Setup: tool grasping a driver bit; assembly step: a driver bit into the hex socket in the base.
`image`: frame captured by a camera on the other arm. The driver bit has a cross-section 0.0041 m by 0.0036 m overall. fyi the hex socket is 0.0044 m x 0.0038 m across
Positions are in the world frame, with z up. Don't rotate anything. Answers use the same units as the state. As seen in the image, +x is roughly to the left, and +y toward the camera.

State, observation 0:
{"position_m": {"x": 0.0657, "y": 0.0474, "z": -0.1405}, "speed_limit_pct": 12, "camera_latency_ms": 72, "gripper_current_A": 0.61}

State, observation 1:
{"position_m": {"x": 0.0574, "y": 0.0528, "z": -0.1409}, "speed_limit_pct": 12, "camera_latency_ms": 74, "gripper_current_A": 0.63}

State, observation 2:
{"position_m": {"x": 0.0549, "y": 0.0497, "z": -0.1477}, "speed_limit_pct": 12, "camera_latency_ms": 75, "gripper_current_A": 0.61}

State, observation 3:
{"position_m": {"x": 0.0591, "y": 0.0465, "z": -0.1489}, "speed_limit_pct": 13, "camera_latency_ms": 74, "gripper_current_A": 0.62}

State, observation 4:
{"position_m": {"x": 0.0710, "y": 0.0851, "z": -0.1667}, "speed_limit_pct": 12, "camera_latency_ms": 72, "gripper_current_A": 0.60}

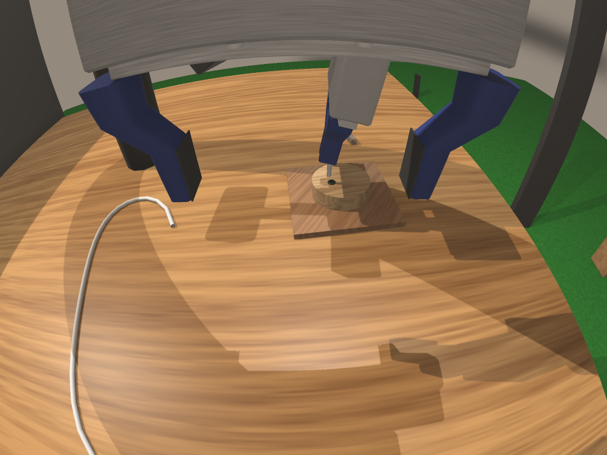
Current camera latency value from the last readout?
72 ms

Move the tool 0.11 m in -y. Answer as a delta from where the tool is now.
{"x": 0.0000, "y": -0.1100, "z": 0.0000}
